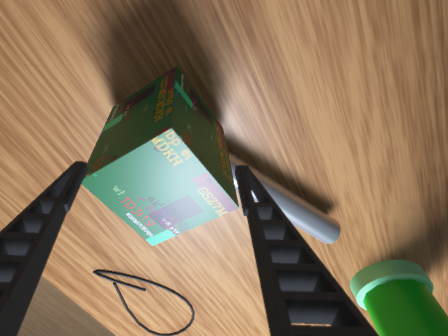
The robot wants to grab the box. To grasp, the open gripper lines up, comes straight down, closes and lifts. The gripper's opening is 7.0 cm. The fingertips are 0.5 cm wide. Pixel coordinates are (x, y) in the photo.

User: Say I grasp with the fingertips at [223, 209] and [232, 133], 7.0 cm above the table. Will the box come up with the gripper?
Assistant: No.
